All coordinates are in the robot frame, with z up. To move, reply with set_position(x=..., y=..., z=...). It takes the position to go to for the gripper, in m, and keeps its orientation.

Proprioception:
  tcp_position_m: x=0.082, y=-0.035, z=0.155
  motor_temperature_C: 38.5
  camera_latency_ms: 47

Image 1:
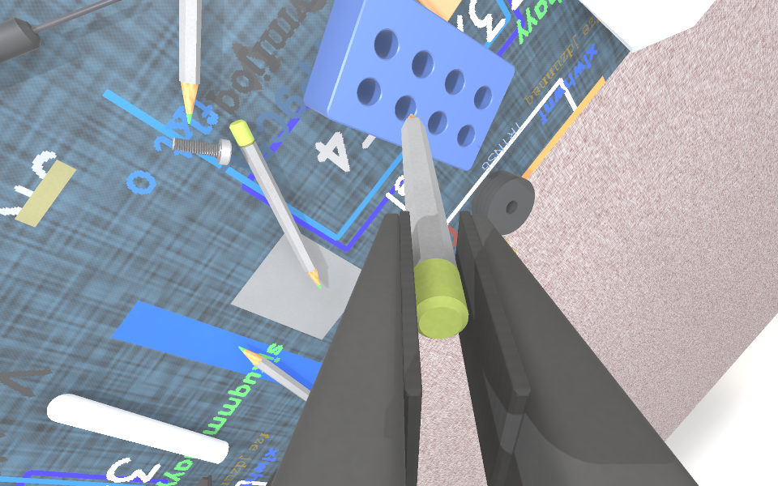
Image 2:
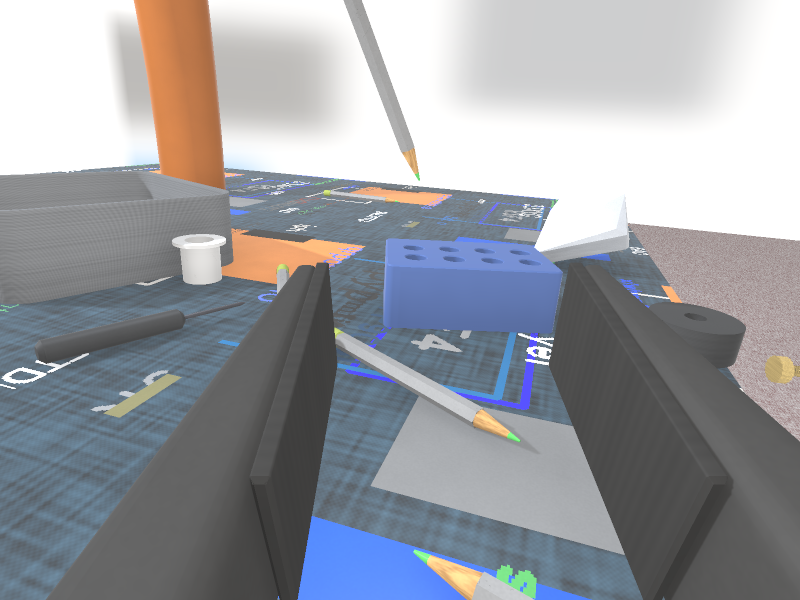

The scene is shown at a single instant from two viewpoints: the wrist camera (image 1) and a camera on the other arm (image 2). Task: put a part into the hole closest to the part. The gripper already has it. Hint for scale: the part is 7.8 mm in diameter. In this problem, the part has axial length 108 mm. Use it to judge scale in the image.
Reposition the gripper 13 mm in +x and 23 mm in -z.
set_position(x=0.095, y=-0.035, z=0.132)
